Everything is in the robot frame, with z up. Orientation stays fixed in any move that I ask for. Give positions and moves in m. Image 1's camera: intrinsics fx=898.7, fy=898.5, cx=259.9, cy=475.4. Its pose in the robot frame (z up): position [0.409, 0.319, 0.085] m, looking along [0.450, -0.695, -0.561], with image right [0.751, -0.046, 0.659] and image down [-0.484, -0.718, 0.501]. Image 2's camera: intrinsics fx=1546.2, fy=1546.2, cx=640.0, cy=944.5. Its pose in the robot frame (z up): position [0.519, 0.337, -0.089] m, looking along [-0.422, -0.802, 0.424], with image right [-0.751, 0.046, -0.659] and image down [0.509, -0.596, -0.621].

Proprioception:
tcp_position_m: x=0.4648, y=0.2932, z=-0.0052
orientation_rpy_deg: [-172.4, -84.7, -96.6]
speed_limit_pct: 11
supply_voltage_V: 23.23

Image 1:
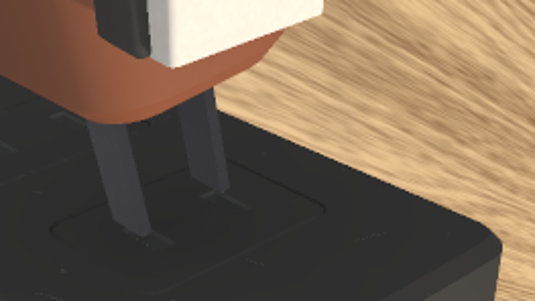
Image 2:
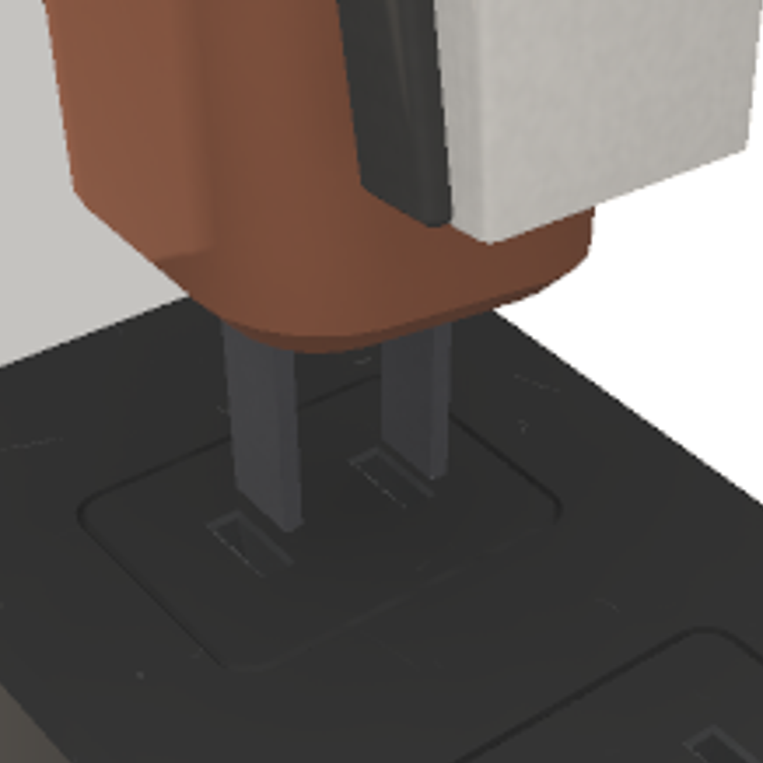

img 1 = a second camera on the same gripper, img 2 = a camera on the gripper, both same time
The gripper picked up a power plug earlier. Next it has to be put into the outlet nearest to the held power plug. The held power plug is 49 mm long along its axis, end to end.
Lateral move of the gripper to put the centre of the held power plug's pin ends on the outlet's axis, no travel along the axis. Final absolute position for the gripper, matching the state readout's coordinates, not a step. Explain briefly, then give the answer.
Now at x=0.4648, y=0.2932, z=-0.0052
Move by x=0.0016, y=0.0000, z=0.0009
x: 0.4648 + 0.0016 = 0.4664
y: 0.2932 + 0.0000 = 0.2932
z: -0.0052 + 0.0009 = -0.0043
Final answer: x=0.4664, y=0.2932, z=-0.0043
